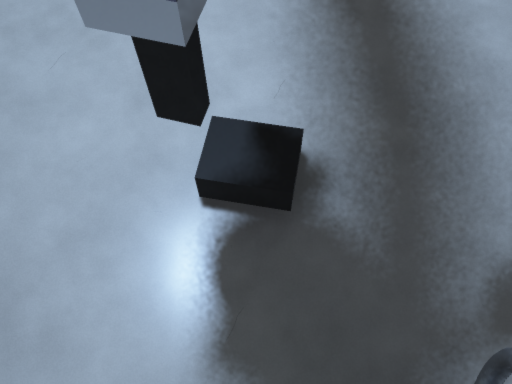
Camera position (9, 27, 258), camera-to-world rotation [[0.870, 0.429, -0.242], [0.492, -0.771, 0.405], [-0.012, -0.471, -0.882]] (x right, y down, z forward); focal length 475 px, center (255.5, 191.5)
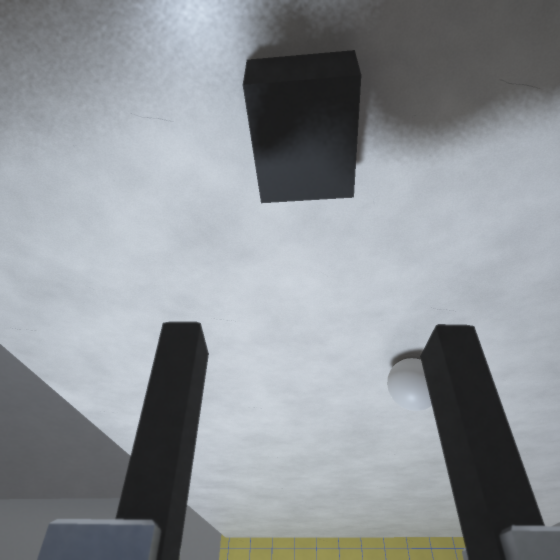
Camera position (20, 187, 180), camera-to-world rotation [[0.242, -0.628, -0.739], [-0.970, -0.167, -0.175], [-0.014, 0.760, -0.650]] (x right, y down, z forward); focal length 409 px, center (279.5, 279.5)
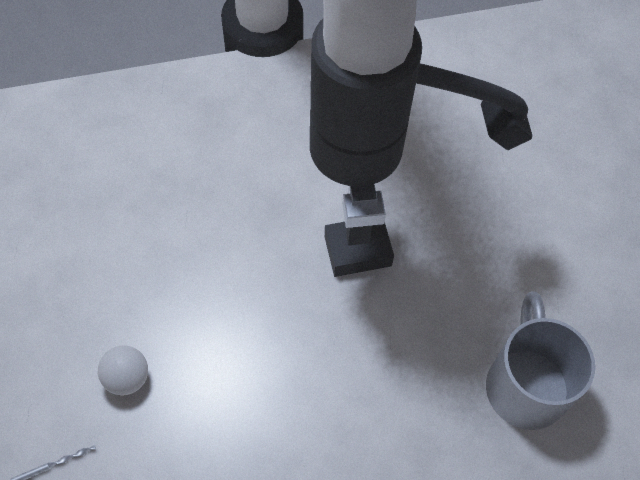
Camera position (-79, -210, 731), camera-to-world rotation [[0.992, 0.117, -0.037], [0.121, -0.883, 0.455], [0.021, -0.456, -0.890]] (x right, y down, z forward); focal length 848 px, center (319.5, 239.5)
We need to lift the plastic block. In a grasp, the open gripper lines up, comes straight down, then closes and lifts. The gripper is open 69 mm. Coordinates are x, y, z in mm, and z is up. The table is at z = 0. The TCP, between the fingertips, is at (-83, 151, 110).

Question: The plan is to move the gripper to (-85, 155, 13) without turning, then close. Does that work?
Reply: Yes.
